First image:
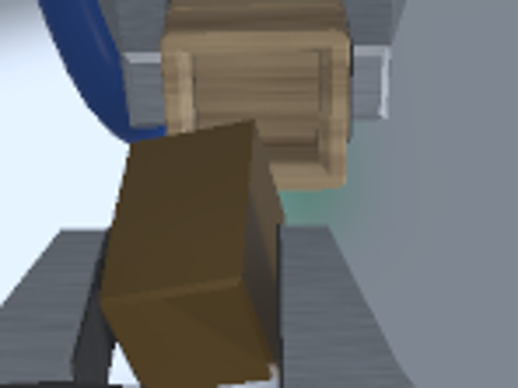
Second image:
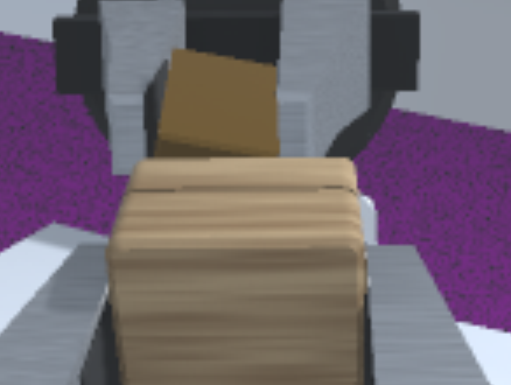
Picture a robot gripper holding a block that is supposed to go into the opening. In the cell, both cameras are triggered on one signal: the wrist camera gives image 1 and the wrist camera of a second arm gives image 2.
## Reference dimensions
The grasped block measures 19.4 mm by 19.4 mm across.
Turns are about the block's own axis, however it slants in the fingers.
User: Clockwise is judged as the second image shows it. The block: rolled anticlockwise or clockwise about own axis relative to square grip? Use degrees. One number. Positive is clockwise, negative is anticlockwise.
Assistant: 13.1
